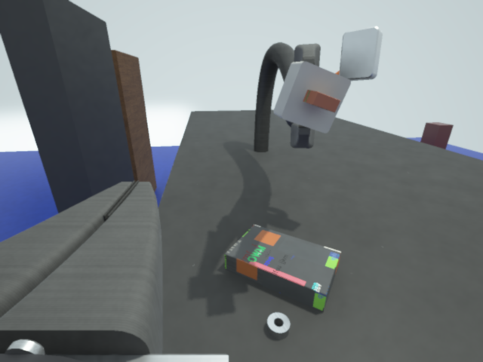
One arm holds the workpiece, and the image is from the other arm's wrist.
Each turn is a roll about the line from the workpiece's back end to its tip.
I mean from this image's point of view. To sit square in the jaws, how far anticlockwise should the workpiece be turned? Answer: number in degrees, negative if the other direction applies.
+19
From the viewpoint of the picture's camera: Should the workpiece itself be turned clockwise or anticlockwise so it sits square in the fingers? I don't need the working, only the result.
anticlockwise
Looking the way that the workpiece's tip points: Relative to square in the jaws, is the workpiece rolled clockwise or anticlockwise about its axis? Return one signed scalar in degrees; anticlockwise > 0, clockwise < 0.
+19
